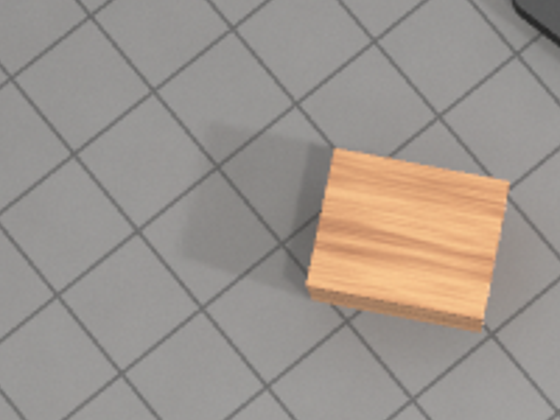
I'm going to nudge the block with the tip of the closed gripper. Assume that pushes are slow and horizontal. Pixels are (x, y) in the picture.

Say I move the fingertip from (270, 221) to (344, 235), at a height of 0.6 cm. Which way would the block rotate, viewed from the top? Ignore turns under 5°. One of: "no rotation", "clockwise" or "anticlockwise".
no rotation
